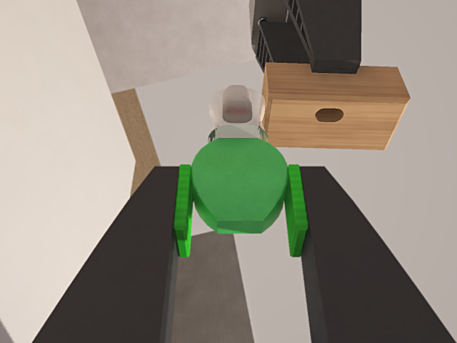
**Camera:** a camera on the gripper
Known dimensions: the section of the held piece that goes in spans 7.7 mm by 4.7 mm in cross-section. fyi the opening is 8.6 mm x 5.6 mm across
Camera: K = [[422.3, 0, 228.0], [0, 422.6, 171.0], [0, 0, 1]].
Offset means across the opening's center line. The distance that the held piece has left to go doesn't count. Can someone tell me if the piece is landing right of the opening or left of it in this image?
It's landing left of it.

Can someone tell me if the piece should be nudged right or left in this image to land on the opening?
It should be nudged right.

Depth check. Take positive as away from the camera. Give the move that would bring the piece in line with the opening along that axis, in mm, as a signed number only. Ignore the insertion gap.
+18

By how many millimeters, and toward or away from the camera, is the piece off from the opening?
18 mm toward the camera.
